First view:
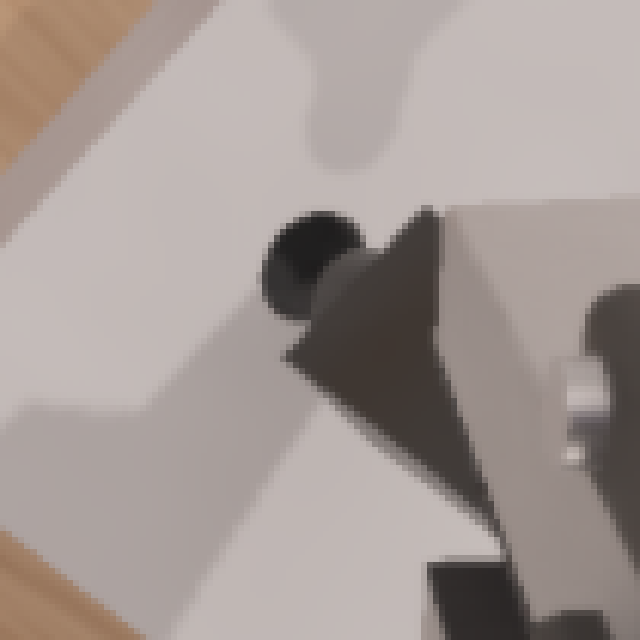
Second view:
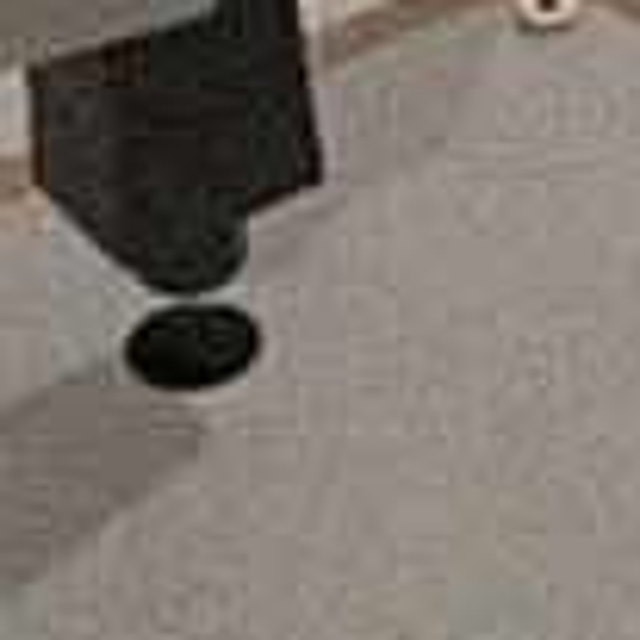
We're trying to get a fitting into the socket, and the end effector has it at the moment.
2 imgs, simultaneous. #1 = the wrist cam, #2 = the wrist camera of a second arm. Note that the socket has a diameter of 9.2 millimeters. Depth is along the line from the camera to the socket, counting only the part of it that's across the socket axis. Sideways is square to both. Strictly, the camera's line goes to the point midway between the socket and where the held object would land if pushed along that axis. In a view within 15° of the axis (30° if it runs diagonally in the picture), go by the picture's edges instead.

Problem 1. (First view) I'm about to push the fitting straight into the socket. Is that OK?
Yes. It's lined up and straight, so slide it straight in.
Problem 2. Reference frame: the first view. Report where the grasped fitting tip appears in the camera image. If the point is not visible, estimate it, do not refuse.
(357, 296)
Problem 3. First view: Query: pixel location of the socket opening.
(314, 268)
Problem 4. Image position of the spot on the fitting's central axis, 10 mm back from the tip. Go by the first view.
(417, 343)
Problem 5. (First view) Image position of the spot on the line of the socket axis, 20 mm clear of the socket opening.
(431, 362)
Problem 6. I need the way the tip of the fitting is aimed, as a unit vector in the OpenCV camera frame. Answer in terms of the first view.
[-0.36, -0.52, 0.77]
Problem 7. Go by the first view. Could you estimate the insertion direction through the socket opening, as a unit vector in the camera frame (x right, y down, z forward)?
[-0.36, -0.53, 0.77]
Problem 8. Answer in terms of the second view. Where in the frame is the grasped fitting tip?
(188, 260)
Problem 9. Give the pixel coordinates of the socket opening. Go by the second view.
(193, 345)
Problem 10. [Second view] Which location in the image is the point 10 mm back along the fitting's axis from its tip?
(175, 142)
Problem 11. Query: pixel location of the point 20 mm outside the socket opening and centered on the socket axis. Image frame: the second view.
(167, 112)
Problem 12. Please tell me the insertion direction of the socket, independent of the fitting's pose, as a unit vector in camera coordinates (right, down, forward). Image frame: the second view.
[-0.02, 0.80, 0.60]
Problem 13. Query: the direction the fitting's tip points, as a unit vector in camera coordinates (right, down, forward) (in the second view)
[-0.02, 0.80, 0.59]
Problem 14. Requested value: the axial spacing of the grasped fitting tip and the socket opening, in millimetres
7.3 mm
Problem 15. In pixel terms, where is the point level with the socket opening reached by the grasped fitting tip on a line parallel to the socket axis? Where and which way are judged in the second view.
(197, 341)
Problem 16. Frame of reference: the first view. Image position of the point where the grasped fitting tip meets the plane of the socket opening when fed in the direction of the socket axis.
(316, 263)
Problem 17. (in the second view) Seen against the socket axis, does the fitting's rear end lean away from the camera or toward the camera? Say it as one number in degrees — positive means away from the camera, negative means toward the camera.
0.0
